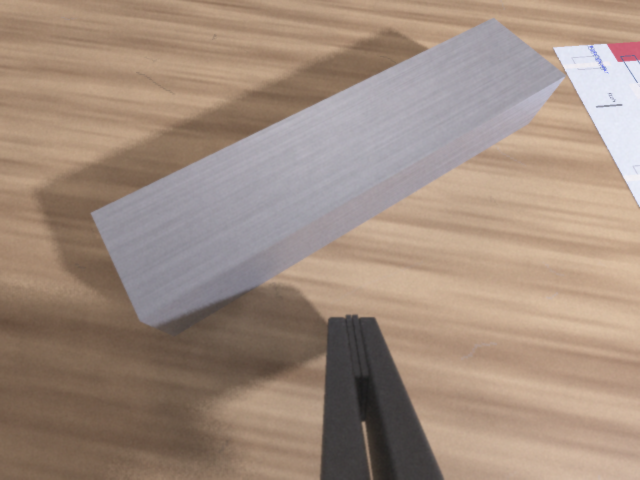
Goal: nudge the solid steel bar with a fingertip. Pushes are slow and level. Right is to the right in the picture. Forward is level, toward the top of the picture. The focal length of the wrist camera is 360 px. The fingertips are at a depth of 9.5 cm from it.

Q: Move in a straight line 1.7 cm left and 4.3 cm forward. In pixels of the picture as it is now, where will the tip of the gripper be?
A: (290, 195)

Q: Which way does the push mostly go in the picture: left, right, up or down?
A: up

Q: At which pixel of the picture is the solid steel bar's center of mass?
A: (351, 159)

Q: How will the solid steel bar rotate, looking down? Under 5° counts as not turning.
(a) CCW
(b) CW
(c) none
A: b

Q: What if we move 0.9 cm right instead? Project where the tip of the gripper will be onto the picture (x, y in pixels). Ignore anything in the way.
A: (383, 335)

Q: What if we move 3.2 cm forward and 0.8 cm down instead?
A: (344, 236)

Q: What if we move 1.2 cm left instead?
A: (304, 334)

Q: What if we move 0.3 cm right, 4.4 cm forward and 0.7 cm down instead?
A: (351, 202)
